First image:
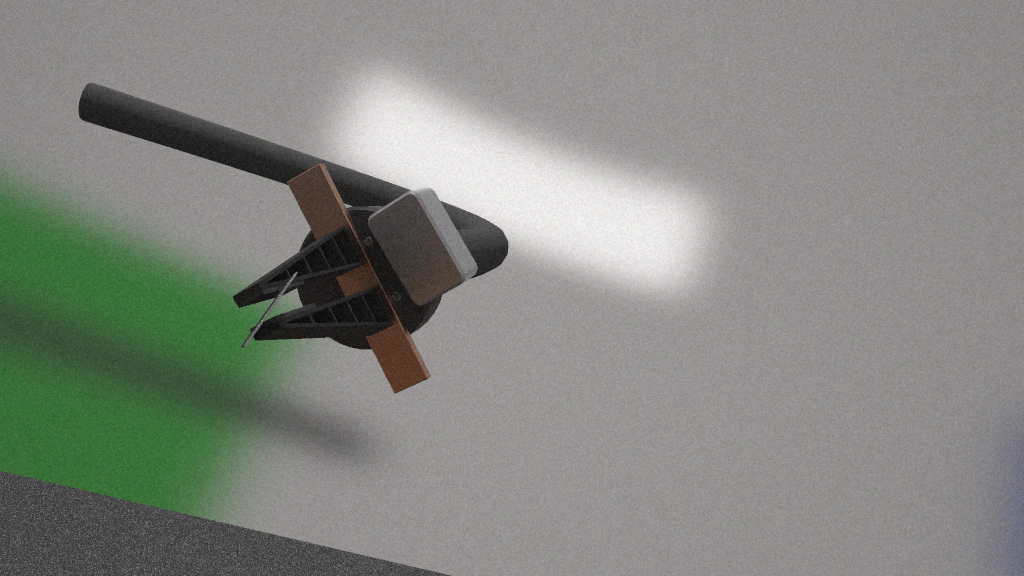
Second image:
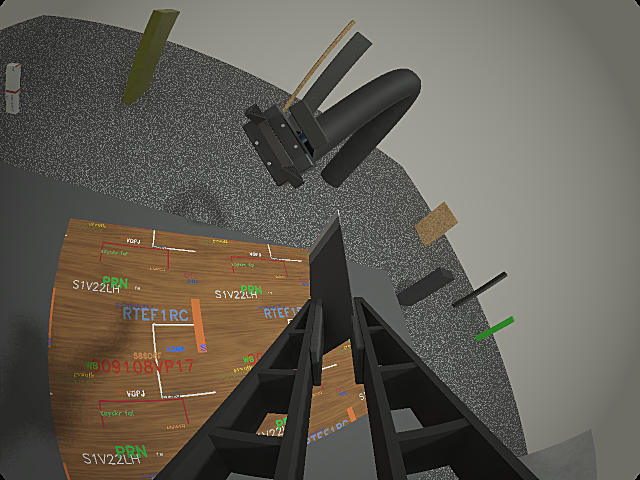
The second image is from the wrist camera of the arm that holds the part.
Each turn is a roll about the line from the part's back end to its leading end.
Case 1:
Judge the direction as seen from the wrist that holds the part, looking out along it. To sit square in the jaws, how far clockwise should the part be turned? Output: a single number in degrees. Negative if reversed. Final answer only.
-32
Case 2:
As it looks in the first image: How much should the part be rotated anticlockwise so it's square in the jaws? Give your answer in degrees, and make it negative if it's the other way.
-32
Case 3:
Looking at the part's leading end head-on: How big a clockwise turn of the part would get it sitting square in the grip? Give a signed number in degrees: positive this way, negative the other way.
32
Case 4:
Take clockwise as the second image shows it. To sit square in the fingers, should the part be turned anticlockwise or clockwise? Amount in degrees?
32 degrees anticlockwise
